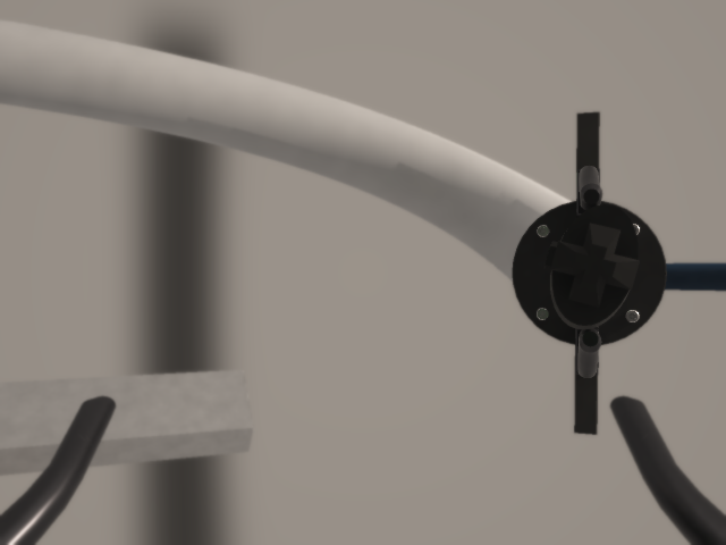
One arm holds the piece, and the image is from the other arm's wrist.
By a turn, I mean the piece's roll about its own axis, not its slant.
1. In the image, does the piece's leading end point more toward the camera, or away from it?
Toward

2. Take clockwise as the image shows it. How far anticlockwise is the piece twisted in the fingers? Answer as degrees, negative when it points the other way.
-15

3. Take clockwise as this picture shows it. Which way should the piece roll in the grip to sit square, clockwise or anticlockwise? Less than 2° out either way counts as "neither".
Anticlockwise
